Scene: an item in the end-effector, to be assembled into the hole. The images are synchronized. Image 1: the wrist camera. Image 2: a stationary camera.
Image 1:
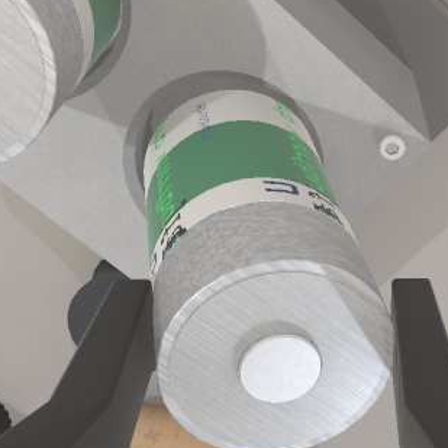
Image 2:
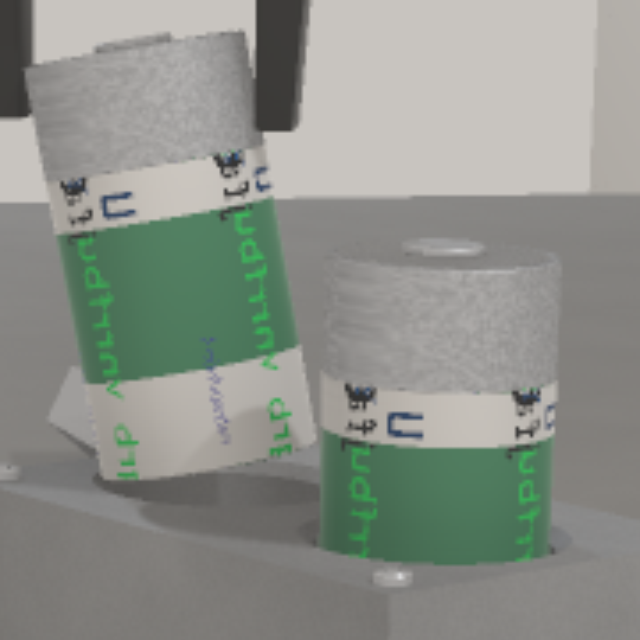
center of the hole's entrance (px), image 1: (223, 167)
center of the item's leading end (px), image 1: (230, 169)
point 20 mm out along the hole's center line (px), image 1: (211, 212)
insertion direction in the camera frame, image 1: [0.01, -0.45, 0.90]
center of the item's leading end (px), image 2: (209, 460)
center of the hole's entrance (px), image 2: (222, 481)
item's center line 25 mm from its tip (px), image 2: (179, 294)
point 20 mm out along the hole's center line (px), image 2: (223, 349)
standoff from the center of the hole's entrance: 3.3 mm
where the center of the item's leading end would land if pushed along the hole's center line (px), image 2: (209, 482)
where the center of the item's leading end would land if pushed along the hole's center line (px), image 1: (232, 162)
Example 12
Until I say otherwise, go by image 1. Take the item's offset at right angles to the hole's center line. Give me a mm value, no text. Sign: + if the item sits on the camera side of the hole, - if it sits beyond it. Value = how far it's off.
1.4
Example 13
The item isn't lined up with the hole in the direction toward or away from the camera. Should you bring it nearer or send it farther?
Farther
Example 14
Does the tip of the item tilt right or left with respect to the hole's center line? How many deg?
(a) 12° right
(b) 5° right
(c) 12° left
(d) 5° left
c
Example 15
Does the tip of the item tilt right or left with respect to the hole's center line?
left
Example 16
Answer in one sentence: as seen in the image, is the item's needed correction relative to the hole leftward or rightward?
Its needed correction is leftward.
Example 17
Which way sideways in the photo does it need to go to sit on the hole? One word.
left
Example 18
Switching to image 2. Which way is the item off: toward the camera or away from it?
Toward the camera, 0.7 mm.
